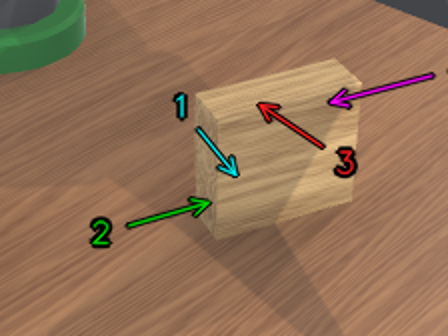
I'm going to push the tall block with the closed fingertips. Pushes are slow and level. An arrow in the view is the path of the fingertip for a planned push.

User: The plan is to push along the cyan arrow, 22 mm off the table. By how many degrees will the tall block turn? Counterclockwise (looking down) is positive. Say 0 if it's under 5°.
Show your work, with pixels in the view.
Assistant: The push goes from (198, 129) to (235, 174).
In the view, it goes mostly down.
The center of mass is at (276, 149). Projected to the push's height, it's at (275, 166).
The push's line passes left of the center of mass.
Pushing down, left of the center of mass, turns it counterclockwise.
Answer: 16
